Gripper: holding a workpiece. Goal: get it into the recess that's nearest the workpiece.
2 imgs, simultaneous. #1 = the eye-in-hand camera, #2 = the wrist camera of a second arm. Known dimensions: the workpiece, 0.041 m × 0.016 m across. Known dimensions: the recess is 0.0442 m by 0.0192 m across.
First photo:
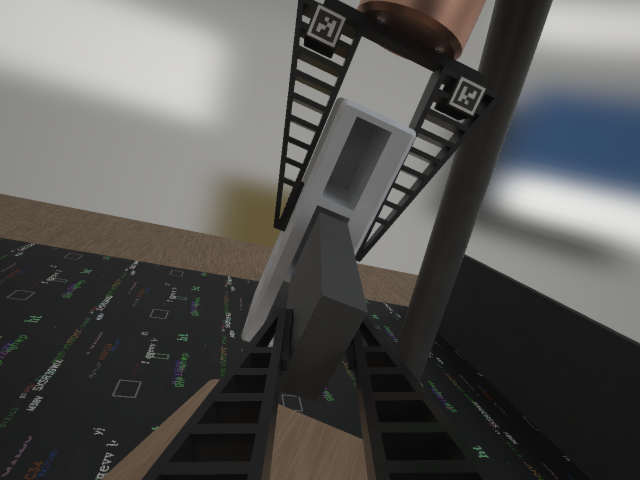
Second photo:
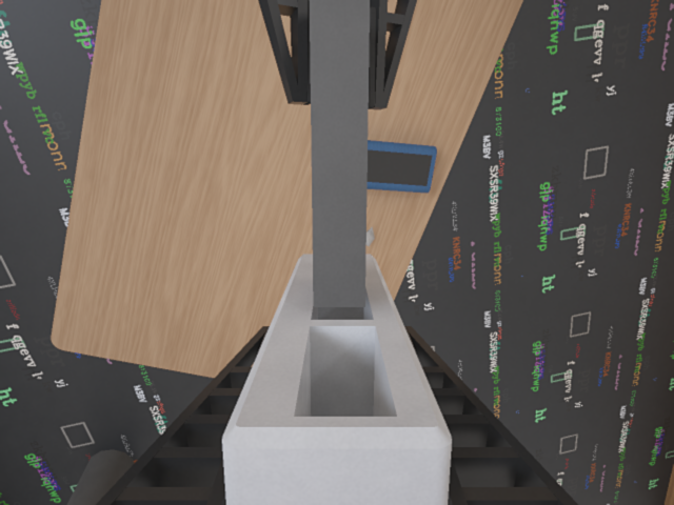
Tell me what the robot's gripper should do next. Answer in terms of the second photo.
It's lined up and straight, so push it straight in.
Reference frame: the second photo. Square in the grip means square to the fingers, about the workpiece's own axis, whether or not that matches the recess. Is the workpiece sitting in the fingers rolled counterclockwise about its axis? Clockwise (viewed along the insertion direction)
No
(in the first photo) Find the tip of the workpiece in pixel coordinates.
(318, 250)
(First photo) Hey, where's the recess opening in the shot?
(317, 246)
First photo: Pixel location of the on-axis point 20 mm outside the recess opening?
(317, 262)
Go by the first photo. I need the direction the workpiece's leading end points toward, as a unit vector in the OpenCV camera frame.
[-0.01, -0.36, 0.93]
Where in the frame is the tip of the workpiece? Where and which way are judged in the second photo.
(338, 288)
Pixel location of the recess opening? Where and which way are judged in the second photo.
(341, 297)
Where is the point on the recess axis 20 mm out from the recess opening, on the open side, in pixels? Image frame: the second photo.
(341, 242)
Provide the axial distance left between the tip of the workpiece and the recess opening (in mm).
3.2 mm
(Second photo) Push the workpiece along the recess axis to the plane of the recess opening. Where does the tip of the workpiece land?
(338, 296)
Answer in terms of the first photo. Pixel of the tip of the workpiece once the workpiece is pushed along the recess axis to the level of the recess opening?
(318, 248)
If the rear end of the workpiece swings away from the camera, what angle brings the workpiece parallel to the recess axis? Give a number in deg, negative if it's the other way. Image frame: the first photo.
0
